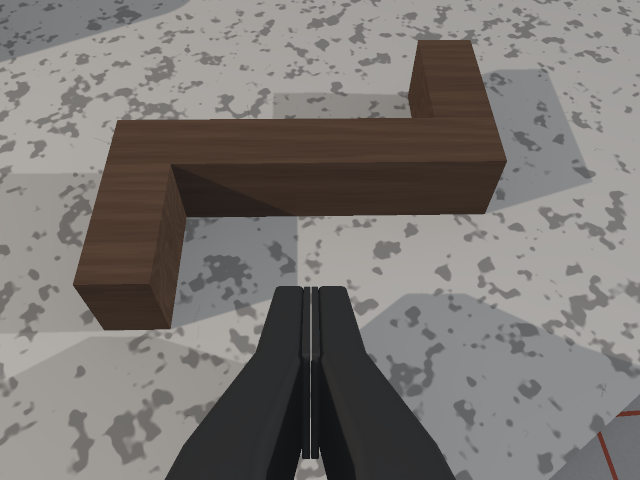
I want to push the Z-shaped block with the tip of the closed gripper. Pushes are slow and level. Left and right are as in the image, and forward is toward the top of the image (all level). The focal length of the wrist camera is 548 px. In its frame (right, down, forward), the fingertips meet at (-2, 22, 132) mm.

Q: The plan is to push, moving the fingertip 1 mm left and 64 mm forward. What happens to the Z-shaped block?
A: It slides along with almost no turn.
